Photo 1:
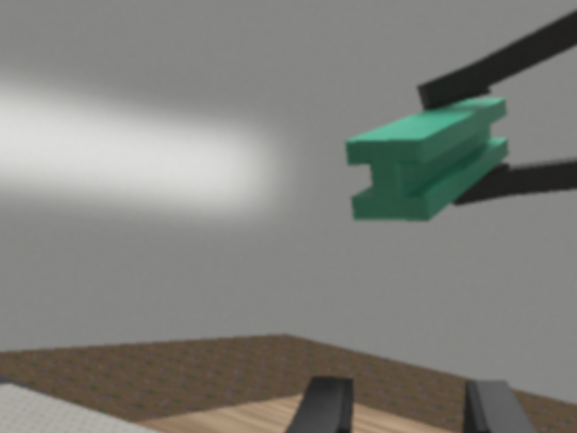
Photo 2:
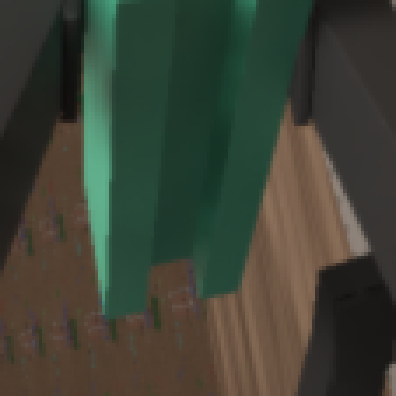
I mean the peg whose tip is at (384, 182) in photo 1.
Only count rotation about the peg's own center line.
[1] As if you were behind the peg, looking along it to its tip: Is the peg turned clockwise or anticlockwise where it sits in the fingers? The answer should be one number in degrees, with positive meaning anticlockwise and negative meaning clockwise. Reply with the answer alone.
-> 11
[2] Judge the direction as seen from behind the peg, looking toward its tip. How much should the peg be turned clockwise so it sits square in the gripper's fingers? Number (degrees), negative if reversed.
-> 11
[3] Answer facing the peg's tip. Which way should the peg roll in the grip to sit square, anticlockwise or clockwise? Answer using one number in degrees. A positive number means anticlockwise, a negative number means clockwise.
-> 11
